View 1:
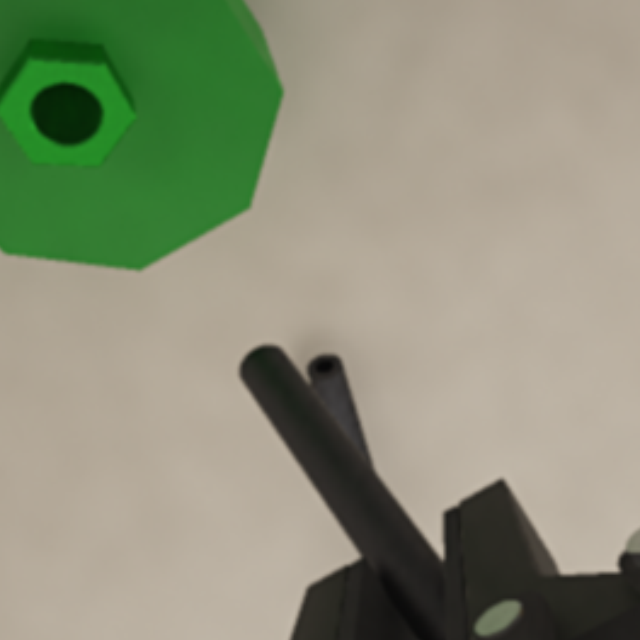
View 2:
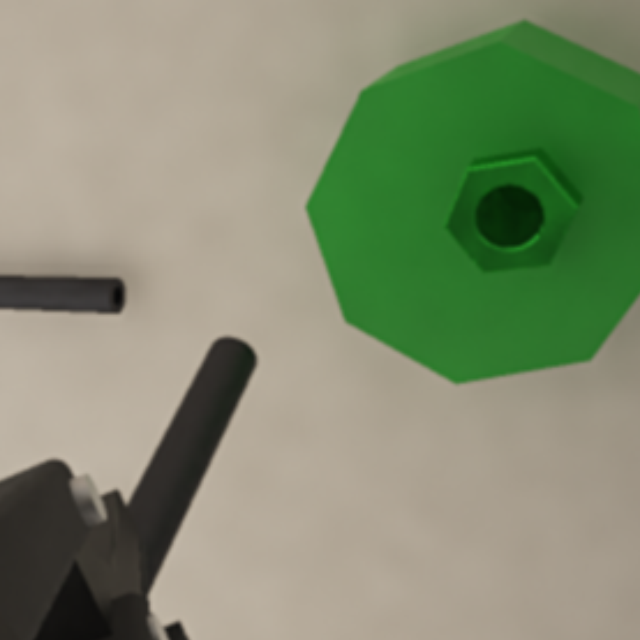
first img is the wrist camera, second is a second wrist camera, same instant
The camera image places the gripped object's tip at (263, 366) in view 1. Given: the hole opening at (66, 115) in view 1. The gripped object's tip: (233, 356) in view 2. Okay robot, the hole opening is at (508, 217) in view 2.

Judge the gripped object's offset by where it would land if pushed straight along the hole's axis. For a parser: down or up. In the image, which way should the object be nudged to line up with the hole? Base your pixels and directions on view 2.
up
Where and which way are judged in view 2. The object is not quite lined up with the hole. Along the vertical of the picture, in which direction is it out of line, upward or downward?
Downward
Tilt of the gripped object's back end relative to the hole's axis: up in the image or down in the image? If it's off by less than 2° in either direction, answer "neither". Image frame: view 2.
Down
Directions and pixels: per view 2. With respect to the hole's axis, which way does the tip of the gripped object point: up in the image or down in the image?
Up
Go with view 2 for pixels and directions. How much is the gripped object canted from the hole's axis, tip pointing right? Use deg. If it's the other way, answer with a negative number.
-5
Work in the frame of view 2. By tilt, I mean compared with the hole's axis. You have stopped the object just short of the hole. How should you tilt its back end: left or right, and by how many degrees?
Left, 5°
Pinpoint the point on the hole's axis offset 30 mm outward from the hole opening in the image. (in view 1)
(72, 230)
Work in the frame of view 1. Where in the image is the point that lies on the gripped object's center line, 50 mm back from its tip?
(414, 577)
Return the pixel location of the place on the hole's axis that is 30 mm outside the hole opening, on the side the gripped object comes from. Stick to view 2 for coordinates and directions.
(468, 282)
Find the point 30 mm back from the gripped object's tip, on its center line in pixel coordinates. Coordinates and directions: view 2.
(169, 483)
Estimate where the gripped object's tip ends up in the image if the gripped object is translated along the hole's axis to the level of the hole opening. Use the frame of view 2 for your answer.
(281, 306)
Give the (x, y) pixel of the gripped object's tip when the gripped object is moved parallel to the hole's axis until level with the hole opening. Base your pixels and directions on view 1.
(242, 279)
